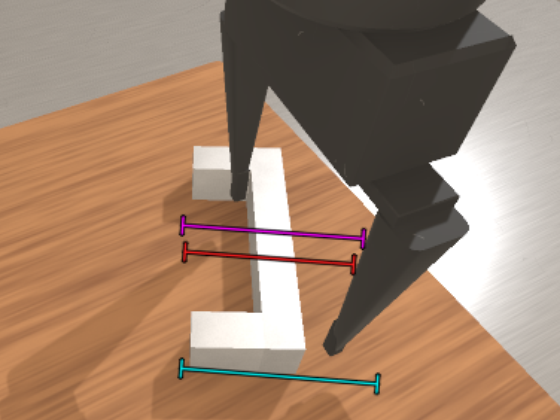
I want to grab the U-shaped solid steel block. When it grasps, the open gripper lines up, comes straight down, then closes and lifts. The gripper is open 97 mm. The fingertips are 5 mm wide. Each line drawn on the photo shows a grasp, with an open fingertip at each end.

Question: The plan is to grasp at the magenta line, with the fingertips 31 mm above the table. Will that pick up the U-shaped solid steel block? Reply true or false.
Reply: false
